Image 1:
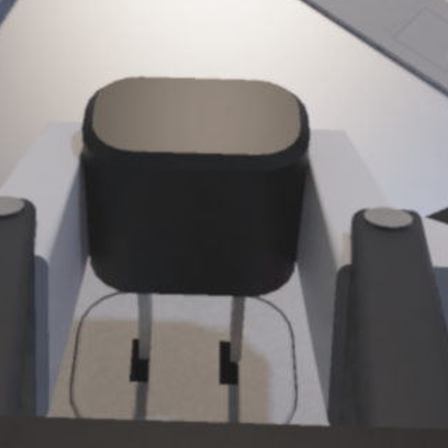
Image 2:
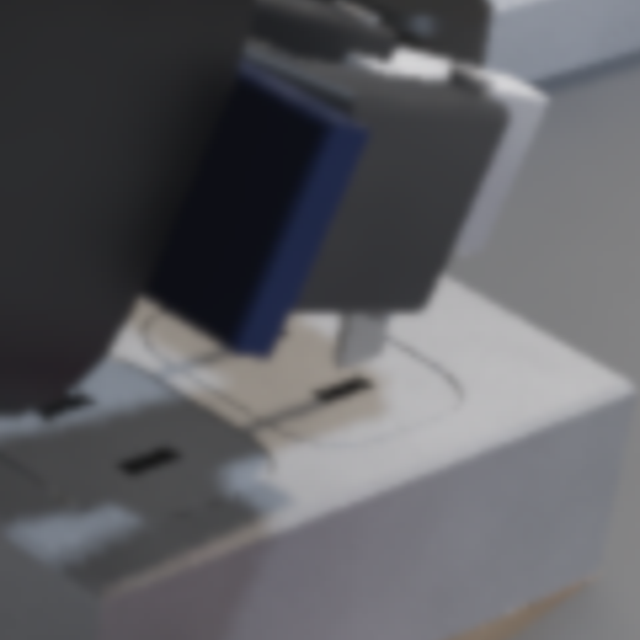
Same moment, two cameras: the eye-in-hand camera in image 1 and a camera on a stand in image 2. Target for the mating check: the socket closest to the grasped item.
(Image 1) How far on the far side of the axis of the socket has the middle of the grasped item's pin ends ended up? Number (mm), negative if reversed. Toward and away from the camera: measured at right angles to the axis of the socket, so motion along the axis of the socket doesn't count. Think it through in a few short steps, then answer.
Image 1: tip at [190, 342], socket at [184, 361]
Image 2: tip at [314, 336], socket at [300, 363]
Let g be the gap along the axis, d the offset away from image 1's camera, and s the offset to the right in image 1
s ≈ 0.8 mm
In image 1 it looks 2.5 mm out along the axis: 0.61 g + 0.8 d = 2.5
In image 2 it looks 3.1 mm out along the axis: 0.88 g + 0.36 d - 0.3 s = 3.1
Solving: g = 3.7 mm, d = 0.3 mm
Answer: 0.3

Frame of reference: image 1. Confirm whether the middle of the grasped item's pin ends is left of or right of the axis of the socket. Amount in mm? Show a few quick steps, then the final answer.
Tip at [190, 342], socket at [184, 361]
Gap along the axis ≈ 3.6 mm
Pushed straight in, it lands at [190, 358]
Its miss has a component of 5.4 px right
Scale that way ≈ 6.95 px/mm
Offset = 5.4 / 6.95 = 0.8 mm
Answer: right, 0.8 mm

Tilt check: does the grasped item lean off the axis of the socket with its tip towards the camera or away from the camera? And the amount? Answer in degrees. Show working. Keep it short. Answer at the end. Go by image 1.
If it were straight, the grasped item would be seen about 38° from end-on
It's seen about 37° from end-on
Its tail end leans 38 - 37 = 1° towards the camera, so its tip points away from the camera
Answer: away, 1 degree
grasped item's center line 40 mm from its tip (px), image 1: [196, 133]
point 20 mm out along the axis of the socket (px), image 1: [186, 265]
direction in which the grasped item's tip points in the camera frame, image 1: [-0.02, 0.80, 0.60]
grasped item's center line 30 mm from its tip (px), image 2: [354, 80]
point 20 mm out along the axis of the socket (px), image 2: [330, 194]
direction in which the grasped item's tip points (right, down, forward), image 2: [-0.14, 0.88, 0.46]
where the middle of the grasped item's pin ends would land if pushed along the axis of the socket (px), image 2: [308, 365]

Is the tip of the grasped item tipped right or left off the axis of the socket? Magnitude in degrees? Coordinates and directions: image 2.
right, 1 degree

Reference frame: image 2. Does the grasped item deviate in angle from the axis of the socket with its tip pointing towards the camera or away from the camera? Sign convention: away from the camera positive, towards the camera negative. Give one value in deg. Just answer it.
1
